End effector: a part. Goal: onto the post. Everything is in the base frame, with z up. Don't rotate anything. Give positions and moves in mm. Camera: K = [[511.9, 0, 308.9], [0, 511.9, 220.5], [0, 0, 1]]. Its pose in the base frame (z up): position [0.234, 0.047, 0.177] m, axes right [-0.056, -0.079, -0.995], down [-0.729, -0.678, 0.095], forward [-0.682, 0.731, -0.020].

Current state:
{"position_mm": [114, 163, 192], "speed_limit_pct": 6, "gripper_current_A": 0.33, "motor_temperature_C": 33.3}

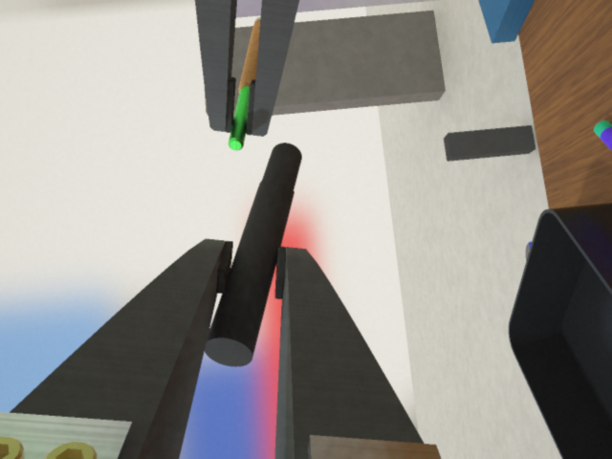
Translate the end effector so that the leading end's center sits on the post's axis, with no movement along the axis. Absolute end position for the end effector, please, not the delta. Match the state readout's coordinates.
[118, 165, 212]
